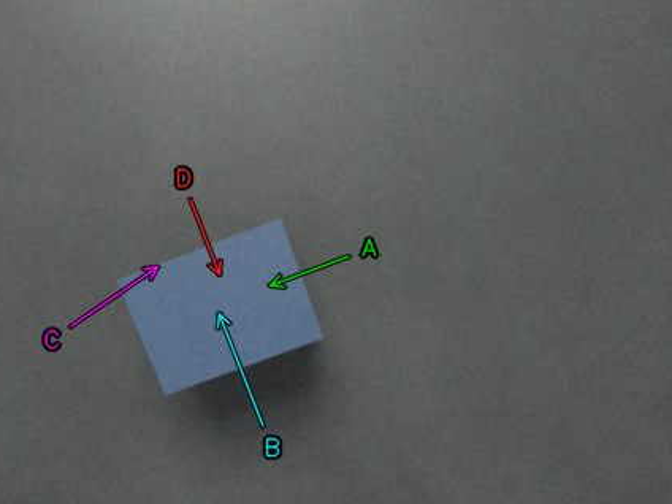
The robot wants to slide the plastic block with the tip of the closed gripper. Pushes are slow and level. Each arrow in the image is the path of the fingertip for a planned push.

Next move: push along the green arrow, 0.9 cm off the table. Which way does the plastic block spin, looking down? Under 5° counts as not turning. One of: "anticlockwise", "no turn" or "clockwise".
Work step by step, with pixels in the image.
The push goes from [349, 256] to [270, 285].
In the image, it goes mostly left.
The center of mass is at [227, 303]. Projected to the push's height, it's at [231, 299].
The push's line passes through the center of mass.
Pushing left, through the center of mass, slides it with almost no turn.
Answer: no turn
